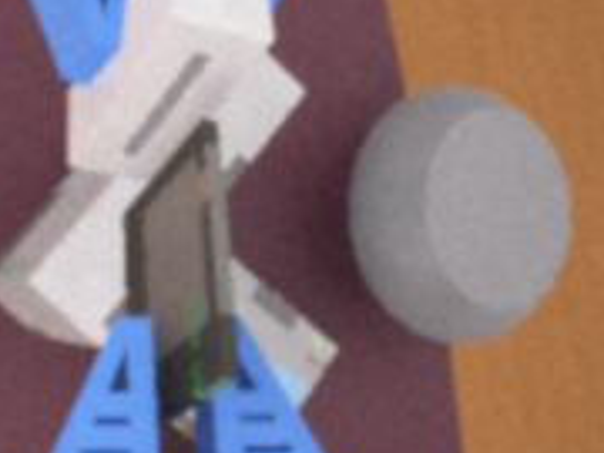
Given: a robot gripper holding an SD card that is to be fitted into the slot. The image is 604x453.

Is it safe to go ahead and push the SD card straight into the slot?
Yes. It's lined up and straight, so guide it straight in.
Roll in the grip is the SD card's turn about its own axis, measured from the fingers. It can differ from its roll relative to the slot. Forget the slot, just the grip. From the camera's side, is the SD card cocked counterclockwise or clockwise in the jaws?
clockwise
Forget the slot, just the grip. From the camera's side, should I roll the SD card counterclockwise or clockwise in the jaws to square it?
counterclockwise
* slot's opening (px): (163, 109)
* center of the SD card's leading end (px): (166, 169)
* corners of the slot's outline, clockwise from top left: (195, 53), (213, 57), (135, 158), (119, 155)
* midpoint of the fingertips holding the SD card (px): (172, 337)
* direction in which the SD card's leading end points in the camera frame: [-0.01, -0.85, 0.53]
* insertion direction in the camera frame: [-0.01, -0.85, 0.53]
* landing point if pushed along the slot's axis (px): (163, 109)
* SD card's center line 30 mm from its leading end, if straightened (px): (179, 394)
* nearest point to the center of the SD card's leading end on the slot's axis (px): (166, 169)
